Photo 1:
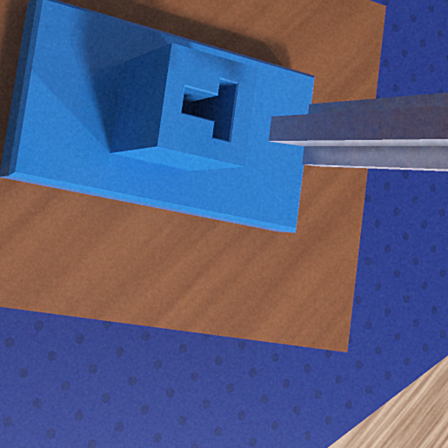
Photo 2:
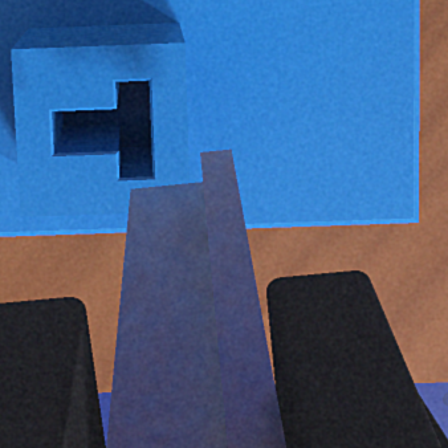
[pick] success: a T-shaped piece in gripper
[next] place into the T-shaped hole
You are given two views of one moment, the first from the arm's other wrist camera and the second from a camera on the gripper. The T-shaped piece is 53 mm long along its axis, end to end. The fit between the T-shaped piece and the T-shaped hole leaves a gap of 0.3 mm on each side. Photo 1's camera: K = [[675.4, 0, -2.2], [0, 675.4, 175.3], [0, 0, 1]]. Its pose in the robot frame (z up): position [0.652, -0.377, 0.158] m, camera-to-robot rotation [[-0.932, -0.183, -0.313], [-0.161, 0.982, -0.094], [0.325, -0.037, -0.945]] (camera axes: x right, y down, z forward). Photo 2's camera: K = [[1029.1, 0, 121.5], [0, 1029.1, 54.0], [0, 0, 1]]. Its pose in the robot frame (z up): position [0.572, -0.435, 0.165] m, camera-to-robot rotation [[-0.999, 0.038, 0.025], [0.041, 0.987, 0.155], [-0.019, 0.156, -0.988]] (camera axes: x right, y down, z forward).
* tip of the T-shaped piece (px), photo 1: [295, 132]
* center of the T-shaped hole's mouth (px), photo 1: [209, 105]
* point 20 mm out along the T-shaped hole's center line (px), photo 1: [286, 88]
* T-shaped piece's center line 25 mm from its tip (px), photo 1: [424, 129]
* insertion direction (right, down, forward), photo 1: [-0.33, 0.04, 0.94]
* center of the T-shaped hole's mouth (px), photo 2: [101, 131]
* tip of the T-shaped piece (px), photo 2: [184, 203]
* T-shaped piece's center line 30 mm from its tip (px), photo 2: [191, 359]
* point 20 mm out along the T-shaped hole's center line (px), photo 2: [93, 179]
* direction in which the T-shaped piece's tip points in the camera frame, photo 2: [0.04, -0.24, 0.97]
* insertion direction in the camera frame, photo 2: [0.02, -0.16, 0.99]
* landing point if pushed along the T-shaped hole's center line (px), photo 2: [179, 168]
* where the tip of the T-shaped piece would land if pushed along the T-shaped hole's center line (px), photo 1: [243, 139]
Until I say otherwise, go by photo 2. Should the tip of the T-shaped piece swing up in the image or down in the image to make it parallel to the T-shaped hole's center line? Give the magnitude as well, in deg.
down, 5°
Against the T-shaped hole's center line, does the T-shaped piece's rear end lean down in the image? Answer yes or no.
yes
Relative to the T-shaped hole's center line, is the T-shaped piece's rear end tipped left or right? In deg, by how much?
left, 1°
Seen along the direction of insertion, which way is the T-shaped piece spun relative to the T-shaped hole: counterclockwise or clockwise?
It's spun counterclockwise.
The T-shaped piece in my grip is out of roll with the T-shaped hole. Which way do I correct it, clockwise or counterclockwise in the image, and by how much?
Clockwise, by 4°.
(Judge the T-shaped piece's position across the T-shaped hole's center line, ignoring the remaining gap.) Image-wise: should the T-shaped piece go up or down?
Up
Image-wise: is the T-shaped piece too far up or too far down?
Too far down
